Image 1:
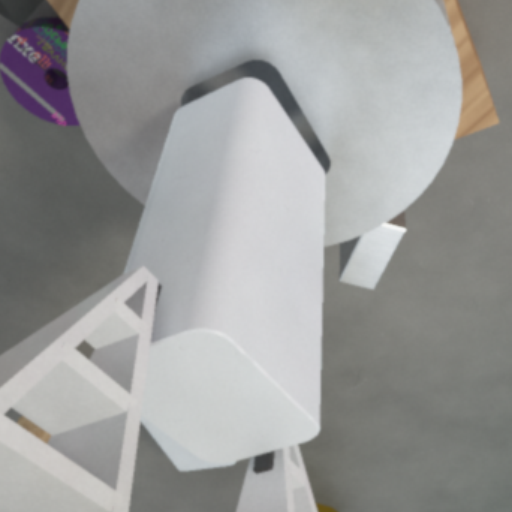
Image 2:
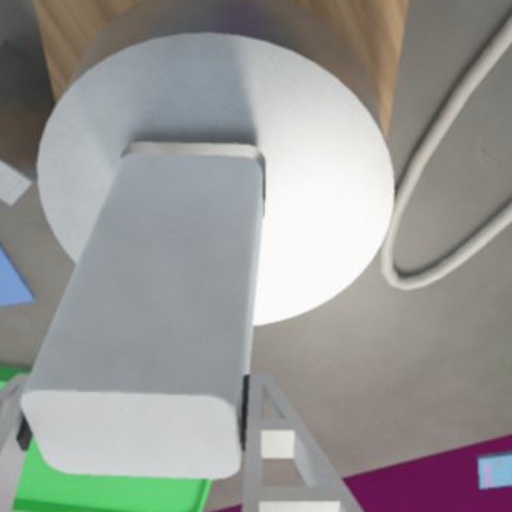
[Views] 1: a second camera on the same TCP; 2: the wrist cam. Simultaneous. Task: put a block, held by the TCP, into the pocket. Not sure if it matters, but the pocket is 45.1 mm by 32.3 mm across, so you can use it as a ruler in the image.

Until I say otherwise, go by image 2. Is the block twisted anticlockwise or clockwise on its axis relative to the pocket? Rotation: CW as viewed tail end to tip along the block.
Anticlockwise
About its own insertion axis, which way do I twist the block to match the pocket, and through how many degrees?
Clockwise, through 2 degrees.
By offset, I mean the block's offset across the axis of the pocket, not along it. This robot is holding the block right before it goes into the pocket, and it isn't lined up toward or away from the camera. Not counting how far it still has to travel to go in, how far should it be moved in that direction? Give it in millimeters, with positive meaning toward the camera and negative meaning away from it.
-1 mm
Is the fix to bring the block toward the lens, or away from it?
Away from the lens, 1 mm.
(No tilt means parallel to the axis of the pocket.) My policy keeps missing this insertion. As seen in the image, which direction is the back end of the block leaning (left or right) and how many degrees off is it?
Left, 2 degrees
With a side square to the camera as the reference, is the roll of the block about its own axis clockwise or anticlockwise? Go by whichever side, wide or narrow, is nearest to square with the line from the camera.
Anticlockwise
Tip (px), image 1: (252, 149)
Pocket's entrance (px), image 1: (258, 135)
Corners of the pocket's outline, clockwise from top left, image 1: (171, 95), (268, 52), (338, 171), (250, 205)
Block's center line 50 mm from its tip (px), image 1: (233, 271)
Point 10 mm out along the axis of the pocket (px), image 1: (254, 153)
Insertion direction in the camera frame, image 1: [0.00, -0.66, 0.75]
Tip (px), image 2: (193, 196)
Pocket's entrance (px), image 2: (195, 187)
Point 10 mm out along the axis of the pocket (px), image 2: (192, 205)
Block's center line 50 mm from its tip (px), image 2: (165, 311)
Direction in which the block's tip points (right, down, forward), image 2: [0.04, -0.66, 0.75]
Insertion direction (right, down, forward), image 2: [0.00, -0.66, 0.75]
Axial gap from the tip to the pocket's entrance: 7 mm
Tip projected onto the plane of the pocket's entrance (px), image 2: (195, 184)
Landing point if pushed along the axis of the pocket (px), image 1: (255, 136)
